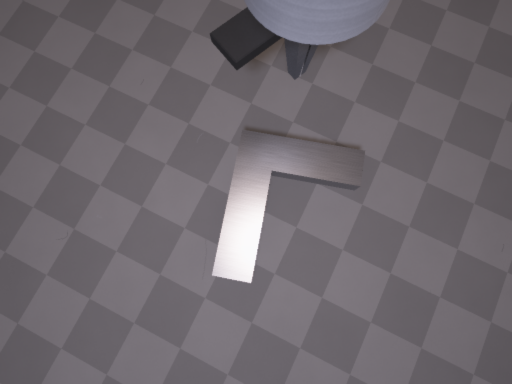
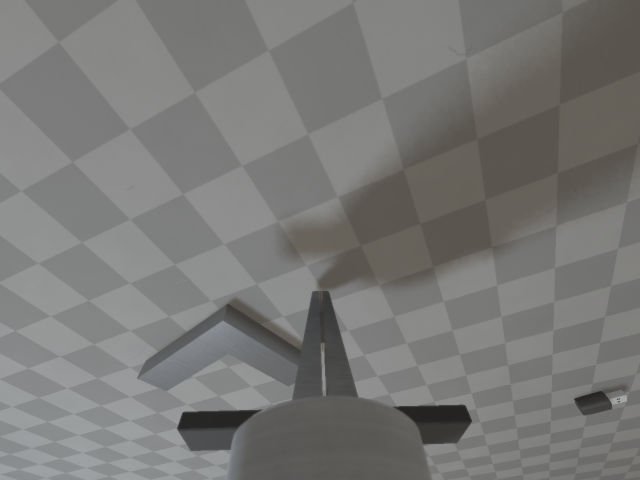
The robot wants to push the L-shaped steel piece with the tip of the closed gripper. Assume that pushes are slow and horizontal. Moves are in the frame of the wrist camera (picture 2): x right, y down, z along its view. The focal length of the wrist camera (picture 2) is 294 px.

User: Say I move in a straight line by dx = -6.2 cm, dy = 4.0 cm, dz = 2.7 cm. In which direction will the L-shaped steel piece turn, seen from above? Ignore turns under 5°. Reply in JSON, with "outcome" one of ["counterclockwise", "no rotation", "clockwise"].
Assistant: {"outcome": "no rotation"}

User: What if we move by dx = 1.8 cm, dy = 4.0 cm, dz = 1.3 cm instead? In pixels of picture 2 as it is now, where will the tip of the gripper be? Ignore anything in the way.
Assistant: (352, 360)

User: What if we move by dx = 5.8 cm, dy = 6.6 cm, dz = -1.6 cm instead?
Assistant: (444, 440)

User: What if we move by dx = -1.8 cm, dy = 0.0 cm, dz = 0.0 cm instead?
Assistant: (285, 294)
